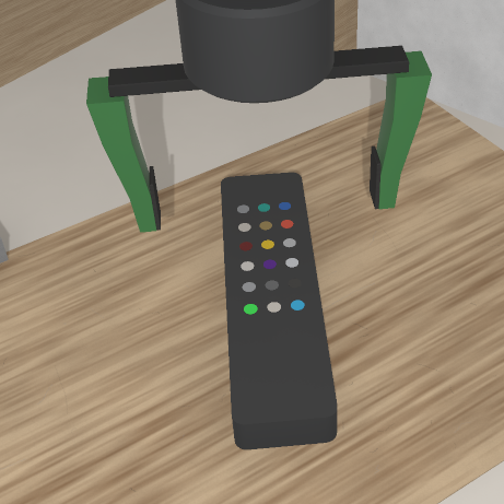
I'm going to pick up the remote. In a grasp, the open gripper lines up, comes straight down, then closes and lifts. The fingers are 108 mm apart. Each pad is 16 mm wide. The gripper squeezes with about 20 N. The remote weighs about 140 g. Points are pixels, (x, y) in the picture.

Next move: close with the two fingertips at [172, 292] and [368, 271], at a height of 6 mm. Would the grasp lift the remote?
Yes.
